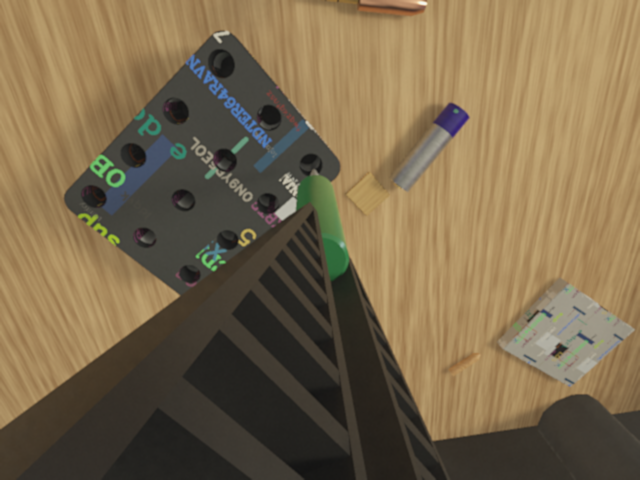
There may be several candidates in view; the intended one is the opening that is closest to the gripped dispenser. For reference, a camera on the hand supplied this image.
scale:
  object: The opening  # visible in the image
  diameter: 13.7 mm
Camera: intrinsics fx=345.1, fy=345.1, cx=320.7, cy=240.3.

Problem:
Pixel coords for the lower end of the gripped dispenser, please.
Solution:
[314, 171]
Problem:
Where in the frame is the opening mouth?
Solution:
[311, 165]
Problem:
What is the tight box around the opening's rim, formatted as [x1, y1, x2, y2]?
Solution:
[299, 153, 322, 176]
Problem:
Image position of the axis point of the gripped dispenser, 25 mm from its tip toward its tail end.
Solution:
[314, 184]
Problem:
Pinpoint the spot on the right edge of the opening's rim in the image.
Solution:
[322, 165]
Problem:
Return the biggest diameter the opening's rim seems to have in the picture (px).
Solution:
23
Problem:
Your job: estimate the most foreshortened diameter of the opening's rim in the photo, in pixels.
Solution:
23
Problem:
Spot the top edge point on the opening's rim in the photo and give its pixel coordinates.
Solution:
[310, 153]
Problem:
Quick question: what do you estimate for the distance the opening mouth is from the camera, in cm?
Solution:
20.7 cm
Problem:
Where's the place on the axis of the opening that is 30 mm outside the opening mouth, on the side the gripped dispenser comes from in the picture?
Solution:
[315, 176]
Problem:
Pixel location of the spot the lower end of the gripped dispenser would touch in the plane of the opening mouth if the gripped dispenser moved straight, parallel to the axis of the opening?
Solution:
[311, 165]
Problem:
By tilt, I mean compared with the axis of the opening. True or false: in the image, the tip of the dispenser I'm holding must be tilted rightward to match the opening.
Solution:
False
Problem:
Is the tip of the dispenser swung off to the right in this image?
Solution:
Yes.
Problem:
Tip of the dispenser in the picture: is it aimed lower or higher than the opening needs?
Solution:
higher
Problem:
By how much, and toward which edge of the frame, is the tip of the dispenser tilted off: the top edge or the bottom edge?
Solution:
2° toward the top edge
